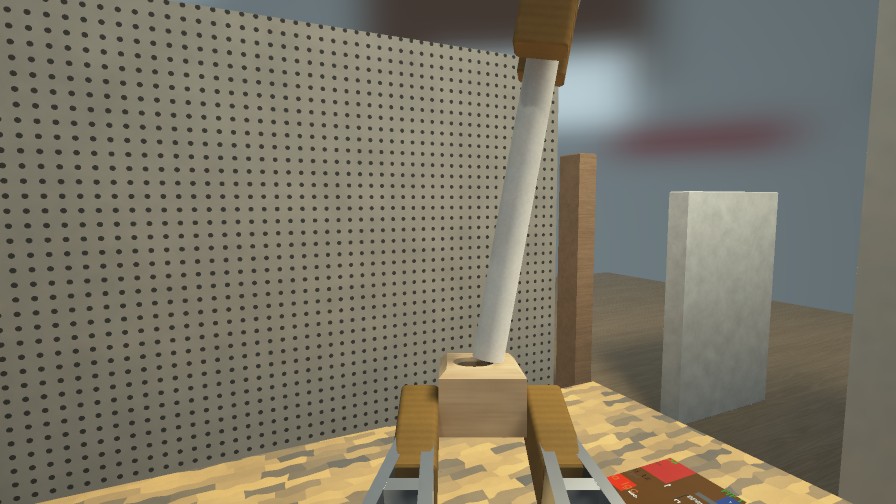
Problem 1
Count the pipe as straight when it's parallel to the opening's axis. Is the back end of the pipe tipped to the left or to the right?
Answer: right
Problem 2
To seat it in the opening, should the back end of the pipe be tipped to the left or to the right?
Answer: left
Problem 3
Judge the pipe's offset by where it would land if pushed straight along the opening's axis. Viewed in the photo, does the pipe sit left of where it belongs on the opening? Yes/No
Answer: No
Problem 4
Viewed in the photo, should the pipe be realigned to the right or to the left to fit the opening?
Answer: Left
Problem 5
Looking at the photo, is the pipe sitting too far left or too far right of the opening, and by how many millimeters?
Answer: Too far right, 3.8 mm
